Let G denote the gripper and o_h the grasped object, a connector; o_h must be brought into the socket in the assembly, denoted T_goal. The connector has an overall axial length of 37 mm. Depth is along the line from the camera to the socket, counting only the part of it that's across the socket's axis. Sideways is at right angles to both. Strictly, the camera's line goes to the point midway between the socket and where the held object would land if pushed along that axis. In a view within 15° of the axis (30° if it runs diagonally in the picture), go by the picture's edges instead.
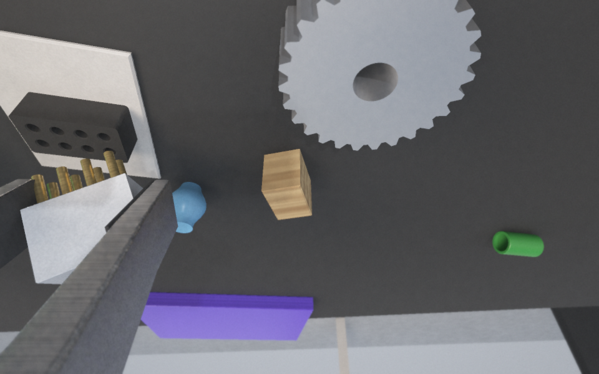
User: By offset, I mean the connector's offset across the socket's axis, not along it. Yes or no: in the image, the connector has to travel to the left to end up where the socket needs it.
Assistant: Yes
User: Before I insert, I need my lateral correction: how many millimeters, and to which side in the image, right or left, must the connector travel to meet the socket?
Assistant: 6.1 mm, left
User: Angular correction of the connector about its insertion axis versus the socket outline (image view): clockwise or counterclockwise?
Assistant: clockwise
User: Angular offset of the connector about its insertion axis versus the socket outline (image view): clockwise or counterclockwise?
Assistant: counterclockwise
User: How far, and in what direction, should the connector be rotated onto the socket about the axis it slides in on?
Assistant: 10.1 degrees clockwise
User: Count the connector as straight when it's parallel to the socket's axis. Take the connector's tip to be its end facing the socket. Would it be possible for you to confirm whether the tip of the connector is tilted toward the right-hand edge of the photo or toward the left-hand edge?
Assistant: It is tilted toward the left-hand edge.
